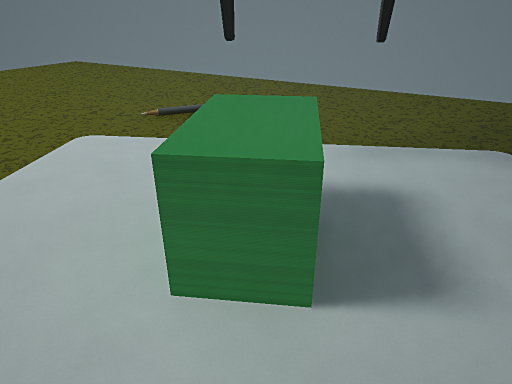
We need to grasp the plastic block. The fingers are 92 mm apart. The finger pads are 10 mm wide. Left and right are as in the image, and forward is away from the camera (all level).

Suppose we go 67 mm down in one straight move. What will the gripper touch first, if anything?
Nothing
